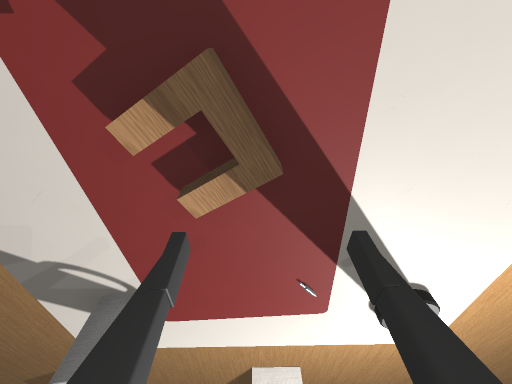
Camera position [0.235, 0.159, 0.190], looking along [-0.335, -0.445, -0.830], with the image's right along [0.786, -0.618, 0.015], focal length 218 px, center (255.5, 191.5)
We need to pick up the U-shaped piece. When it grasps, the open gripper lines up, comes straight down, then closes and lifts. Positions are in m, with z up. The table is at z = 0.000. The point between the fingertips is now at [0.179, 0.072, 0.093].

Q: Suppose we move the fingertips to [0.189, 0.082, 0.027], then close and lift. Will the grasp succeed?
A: No.

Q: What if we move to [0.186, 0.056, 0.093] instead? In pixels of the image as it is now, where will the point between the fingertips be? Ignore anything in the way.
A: [292, 249]

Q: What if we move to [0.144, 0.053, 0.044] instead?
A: [247, 230]

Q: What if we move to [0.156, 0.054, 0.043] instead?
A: [256, 222]

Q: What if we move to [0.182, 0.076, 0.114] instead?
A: [272, 264]
